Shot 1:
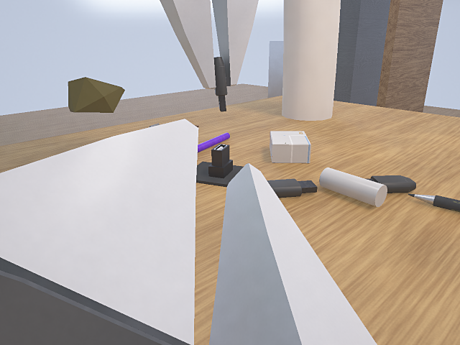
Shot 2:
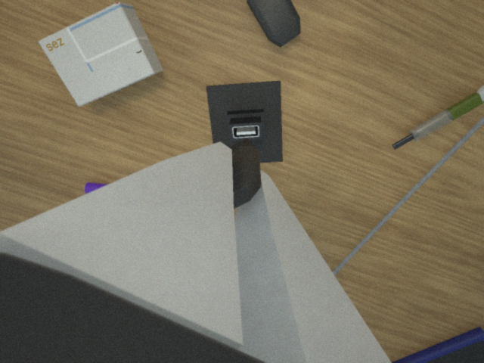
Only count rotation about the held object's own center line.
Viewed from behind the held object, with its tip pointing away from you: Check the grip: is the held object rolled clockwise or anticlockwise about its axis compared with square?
clockwise
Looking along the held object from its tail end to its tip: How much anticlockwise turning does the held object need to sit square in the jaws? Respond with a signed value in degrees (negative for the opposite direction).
+21
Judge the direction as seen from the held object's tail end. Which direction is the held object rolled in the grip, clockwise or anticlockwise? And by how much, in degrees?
clockwise, 21°
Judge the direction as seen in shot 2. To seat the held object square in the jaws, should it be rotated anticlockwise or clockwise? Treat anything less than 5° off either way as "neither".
anticlockwise
